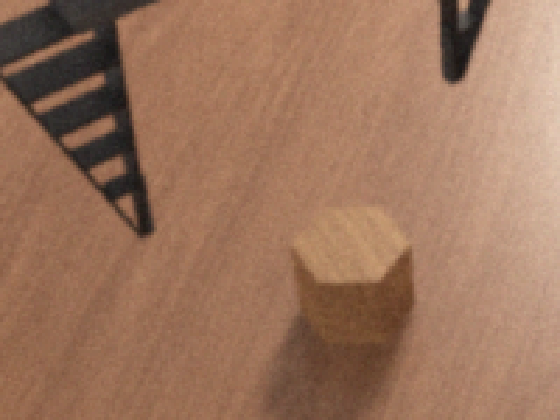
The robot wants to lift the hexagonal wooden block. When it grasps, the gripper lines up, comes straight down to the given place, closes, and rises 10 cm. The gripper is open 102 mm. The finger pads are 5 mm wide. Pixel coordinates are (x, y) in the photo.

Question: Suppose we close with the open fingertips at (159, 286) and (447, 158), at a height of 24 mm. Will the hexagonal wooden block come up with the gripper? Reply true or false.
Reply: false
